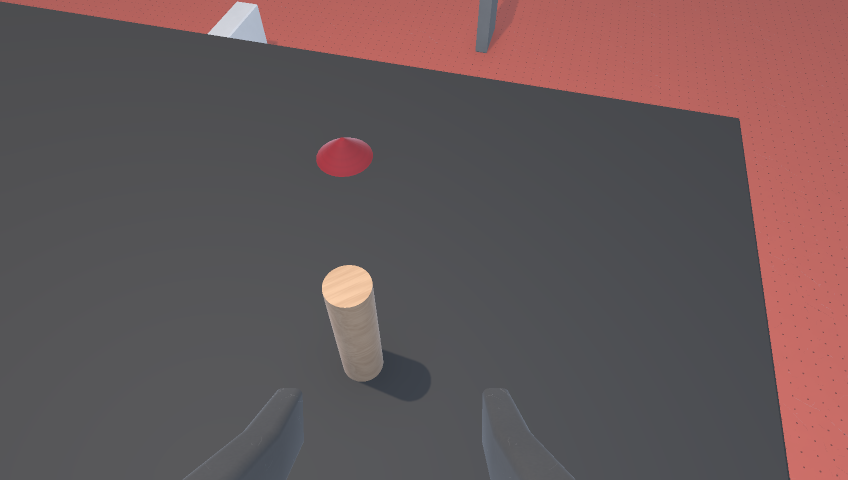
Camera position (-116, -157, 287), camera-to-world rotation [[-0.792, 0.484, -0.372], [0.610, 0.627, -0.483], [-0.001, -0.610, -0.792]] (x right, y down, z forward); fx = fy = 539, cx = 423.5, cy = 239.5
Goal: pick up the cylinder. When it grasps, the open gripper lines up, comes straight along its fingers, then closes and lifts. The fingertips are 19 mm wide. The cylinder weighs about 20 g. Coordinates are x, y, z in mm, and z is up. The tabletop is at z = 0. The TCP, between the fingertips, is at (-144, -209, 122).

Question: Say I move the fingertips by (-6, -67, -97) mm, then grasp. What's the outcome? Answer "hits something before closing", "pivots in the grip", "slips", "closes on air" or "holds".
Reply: closes on air

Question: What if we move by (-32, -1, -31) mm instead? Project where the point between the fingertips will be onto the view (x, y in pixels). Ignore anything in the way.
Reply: (462, 392)

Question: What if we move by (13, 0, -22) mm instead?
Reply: (364, 463)
